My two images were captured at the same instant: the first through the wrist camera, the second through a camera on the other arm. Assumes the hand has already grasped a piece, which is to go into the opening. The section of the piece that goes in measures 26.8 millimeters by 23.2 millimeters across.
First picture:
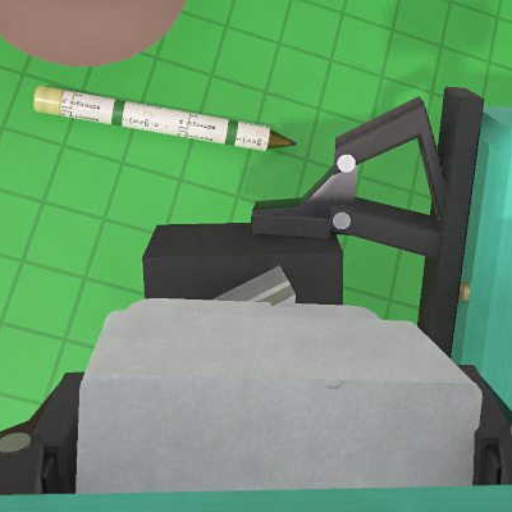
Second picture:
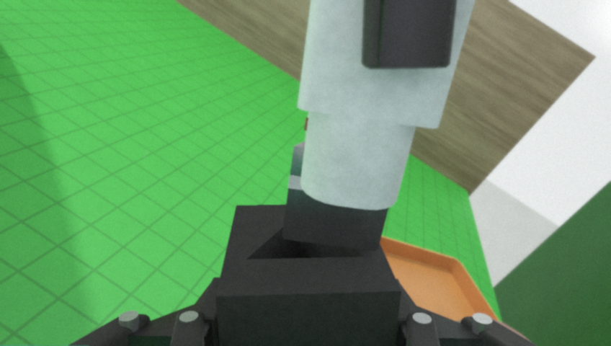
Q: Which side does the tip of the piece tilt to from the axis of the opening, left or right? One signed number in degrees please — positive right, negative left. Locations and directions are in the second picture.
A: -7.0
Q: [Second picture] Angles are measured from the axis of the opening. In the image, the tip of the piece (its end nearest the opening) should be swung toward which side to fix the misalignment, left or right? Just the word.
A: right
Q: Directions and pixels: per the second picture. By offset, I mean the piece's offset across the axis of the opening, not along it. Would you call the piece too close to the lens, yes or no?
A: No
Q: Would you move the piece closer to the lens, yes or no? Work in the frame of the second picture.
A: Yes
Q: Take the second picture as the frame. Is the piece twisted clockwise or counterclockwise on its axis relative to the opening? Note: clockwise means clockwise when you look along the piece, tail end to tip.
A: Clockwise
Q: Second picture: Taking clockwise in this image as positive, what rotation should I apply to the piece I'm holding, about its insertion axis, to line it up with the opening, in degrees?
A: -5.5°
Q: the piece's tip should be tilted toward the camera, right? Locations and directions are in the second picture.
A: yes
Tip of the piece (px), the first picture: (244, 315)
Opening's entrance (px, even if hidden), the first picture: (245, 338)
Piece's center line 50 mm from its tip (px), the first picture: (265, 398)
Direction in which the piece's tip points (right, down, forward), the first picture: [-0.12, -0.14, 0.98]
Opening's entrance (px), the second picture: (303, 240)
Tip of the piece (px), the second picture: (329, 230)
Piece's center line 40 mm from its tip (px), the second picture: (354, 98)
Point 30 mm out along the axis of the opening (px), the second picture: (305, 142)
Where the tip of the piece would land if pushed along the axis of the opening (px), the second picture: (328, 239)
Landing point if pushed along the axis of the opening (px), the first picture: (244, 310)
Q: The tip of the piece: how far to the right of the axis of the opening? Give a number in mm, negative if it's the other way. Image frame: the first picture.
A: -0.4
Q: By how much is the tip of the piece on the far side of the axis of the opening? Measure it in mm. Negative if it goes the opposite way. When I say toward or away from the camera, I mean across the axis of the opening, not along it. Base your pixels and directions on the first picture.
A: -7.4
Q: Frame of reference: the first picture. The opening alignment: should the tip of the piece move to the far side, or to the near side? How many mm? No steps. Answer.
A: Far side, 7.4 mm
